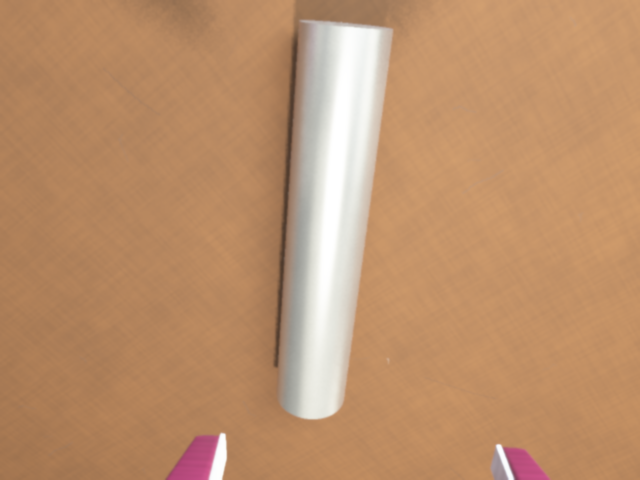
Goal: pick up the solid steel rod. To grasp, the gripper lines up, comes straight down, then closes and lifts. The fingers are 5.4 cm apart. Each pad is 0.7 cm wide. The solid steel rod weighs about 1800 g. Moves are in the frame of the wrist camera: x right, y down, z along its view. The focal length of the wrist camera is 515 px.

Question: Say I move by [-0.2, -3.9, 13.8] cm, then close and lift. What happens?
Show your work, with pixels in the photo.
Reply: Open fingertips: [274, 246] and [389, 250]
Their height above the table: 3.3 cm
Way in: clear.
The fingers overlap it by 0.6 cm from their tips.
They meet a corner or a slope.
That's too steep for friction to hold.
Answer: It slips out of the fingers as they lift.

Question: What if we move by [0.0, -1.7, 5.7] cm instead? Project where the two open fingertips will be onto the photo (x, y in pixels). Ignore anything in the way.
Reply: [259, 318] and [431, 325]

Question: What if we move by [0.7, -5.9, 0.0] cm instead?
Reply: [262, 154] and [529, 166]

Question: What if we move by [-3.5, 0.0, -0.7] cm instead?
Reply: [35, 459] and [321, 471]

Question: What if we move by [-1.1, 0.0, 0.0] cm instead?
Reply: [169, 447] and [436, 458]

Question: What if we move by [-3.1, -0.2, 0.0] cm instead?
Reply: [73, 436] and [340, 446]
